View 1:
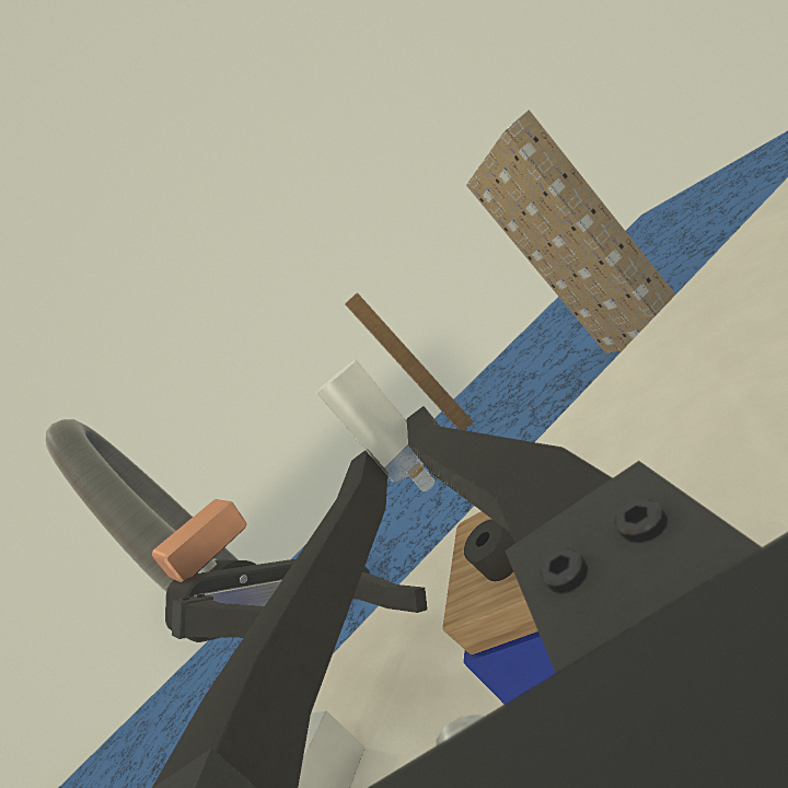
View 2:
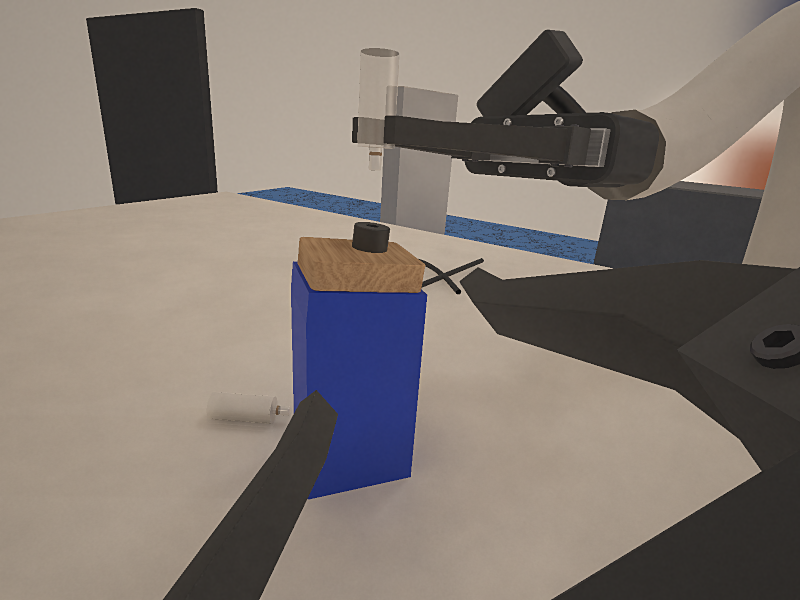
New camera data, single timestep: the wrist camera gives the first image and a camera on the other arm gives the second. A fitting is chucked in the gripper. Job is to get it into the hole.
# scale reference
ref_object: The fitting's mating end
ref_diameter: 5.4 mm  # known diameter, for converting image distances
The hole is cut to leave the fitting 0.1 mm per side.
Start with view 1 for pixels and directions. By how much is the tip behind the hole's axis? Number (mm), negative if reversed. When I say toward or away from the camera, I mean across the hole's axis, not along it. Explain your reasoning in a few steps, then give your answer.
View 1: tip at [428, 486], hole at [482, 538]
View 2: tip at [374, 170], hole at [372, 225]
Let g be the gap along the axis, d the offset away from view 1's camera, and s the offset downward in view 1
s ≈ -0.3 mm
In view 1 it looks 22.8 mm out along the axis: 0.85 g + 0.52 d = 22.8
In view 2 it looks 23.9 mm out along the axis: 0.98 g - 0.16 d - 0.11 s = 23.9
Solving: g = 24.9 mm, d = 3.2 mm
Answer: 3.2
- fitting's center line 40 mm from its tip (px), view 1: [349, 392]
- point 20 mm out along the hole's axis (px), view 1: [441, 499]
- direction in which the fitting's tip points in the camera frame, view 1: [0.62, 0.76, 0.17]
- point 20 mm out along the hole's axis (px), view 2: [378, 181]
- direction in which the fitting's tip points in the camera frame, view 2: [-0.06, 0.96, 0.28]
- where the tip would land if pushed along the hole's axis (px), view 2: [367, 226]
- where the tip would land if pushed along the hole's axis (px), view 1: [479, 534]
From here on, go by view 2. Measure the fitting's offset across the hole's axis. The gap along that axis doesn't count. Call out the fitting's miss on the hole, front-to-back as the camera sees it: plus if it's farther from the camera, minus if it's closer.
-2.4 mm
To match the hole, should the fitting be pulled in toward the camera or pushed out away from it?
Pushed out
